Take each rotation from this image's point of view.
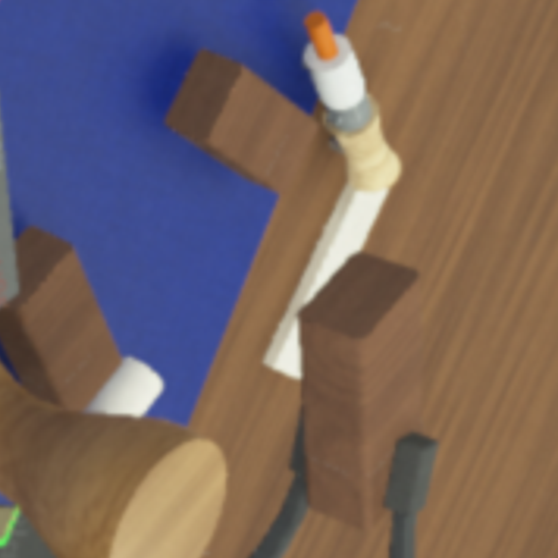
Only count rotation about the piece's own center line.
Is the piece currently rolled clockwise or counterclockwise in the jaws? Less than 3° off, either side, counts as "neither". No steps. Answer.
neither
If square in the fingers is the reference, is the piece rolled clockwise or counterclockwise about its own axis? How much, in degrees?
0°
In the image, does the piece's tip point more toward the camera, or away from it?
Toward
